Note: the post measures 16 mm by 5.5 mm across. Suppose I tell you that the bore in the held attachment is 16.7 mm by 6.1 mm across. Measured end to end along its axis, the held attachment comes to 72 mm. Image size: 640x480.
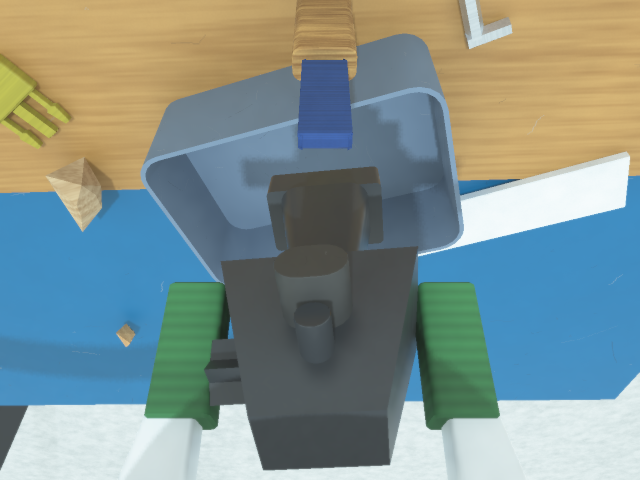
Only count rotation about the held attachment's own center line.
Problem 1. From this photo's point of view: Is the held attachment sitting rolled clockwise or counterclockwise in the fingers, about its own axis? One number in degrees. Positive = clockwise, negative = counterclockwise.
-6
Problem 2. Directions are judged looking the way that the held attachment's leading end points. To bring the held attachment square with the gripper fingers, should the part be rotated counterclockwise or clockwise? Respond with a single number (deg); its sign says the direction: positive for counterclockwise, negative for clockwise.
-6
